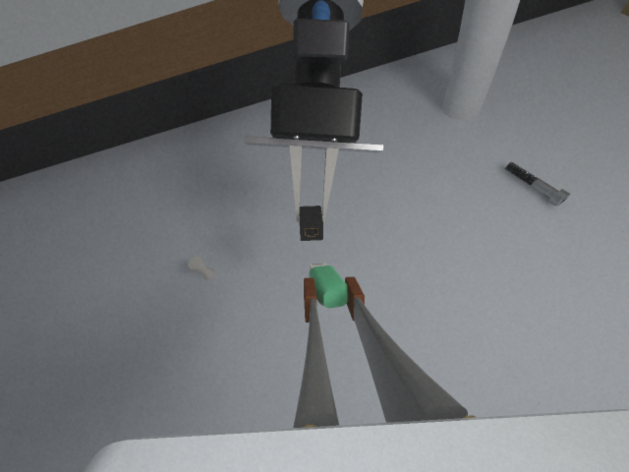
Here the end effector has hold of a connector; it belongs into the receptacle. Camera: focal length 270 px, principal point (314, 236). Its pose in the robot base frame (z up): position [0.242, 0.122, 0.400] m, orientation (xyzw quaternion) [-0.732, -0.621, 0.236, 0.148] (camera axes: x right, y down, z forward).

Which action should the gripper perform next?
Swing the connector's tail end 10° left and 23° away from the camera, pivoting on its tip. Roll it 2° counterclockwise, as seen from its tail end. Shift the connector 2.4 mm left and 19.2 mm away from the camera. Then slide it straight in.
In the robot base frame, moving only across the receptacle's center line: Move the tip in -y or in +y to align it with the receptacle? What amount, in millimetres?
-y, 4.9 mm
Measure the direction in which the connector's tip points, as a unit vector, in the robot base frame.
[-0.73, -0.22, -0.64]
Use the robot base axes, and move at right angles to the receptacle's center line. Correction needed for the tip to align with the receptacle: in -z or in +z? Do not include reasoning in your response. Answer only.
-z
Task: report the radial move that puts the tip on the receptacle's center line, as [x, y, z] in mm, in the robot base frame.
[6.2, -4.9, -17.7]
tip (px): (317, 267)
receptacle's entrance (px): (311, 231)
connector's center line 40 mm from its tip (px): (331, 291)
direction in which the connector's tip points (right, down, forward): [-0.20, -0.25, 0.95]
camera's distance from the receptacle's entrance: 26.0 cm
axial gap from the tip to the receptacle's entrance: 67.2 mm
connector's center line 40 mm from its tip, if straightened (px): (321, 314)
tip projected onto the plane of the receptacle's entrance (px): (312, 215)
